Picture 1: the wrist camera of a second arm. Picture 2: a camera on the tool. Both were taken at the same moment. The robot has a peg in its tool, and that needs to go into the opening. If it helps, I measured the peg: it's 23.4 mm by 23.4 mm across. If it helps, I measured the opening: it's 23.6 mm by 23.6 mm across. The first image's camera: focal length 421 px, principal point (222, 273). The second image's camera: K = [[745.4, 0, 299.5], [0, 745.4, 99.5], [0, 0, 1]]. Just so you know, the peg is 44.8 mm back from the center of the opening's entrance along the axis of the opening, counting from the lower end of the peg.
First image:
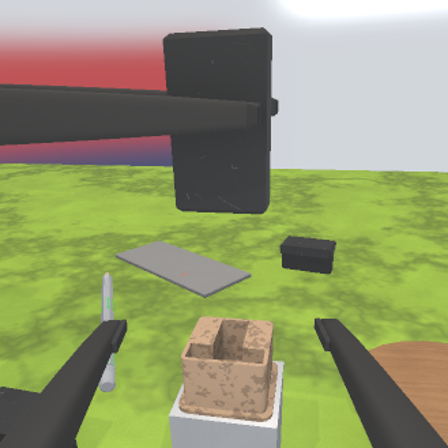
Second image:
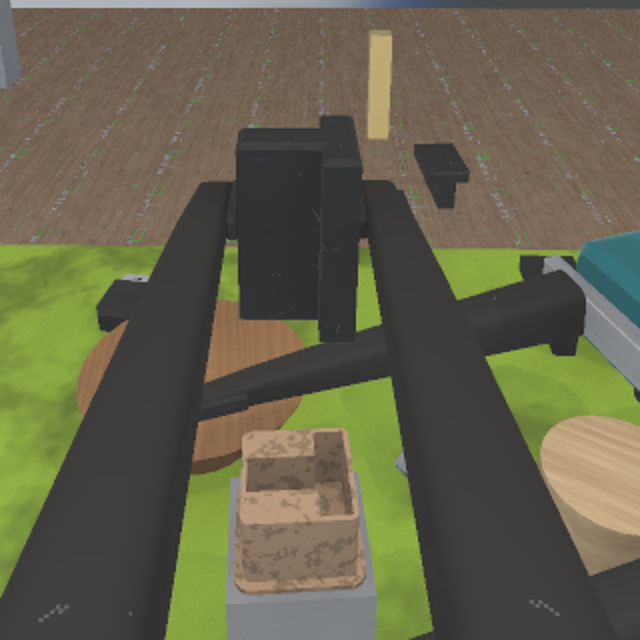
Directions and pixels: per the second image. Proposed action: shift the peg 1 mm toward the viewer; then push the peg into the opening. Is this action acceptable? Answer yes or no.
No. Turn the peg 3° anticlockwise, as seen from its upper end. Then make that move, and push it straight in.

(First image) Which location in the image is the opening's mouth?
(229, 338)

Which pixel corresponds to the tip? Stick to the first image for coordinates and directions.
(230, 202)

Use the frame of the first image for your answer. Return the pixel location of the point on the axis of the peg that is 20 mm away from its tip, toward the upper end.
(228, 126)

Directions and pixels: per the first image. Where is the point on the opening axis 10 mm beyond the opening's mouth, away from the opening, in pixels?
(229, 311)

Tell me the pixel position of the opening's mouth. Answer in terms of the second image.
(297, 472)

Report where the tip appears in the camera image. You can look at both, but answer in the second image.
(295, 310)

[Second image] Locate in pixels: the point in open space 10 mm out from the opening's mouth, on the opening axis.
(297, 439)

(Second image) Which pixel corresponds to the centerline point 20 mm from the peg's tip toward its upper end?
(296, 228)

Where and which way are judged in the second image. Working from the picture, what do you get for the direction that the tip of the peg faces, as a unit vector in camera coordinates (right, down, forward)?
[-0.01, 0.93, 0.36]

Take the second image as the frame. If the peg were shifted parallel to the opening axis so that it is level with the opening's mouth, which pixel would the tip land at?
(297, 469)

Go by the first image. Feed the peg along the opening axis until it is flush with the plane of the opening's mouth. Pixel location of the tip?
(233, 339)

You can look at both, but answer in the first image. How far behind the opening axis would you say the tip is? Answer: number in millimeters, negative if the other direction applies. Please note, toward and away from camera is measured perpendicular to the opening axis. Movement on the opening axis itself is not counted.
0
